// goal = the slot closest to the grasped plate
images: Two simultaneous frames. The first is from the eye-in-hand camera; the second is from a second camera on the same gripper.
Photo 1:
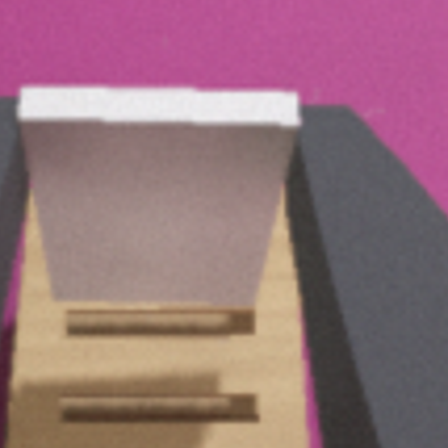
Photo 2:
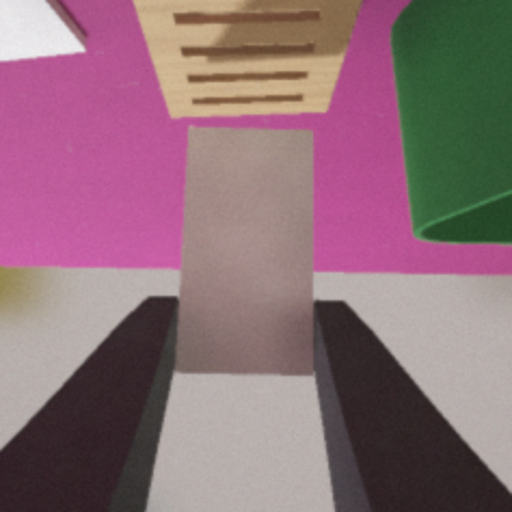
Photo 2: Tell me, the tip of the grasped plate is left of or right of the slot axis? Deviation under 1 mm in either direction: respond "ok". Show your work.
Leading end at (250, 131), slot at (248, 77)
Gap along the axis ≈ 18.3 mm
Pushed straight in, it lands at (248, 76)
Its miss has a component of 0.0 px left
Scale that way ≈ 3.19 px/mm
Offset = 0.0 / 3.19 = 0.0 mm
=> ok
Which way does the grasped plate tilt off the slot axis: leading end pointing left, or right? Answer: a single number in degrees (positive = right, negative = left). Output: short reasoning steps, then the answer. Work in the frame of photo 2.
Leading end at (250, 131)
50 mm back along its center line: (246, 295)
If it were straight, that would be at (258, 295)
The difference has a component of 11.8 px left
At about 3.52 px/mm, that's 11.8 / 3.52 = 3.4 mm
Its tail end leans asin(3.4 / 50) = 4° that way, so its leading end points right
=> 4
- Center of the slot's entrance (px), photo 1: (159, 322)
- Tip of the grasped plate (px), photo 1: (154, 291)
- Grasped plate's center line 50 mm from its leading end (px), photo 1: (157, 174)
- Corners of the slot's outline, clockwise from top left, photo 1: (65, 309), (254, 308), (255, 335), (63, 337)
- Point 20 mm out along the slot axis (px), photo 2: (250, 136)
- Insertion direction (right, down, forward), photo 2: [-0.05, -0.97, 0.25]
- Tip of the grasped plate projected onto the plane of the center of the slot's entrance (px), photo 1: (159, 322)
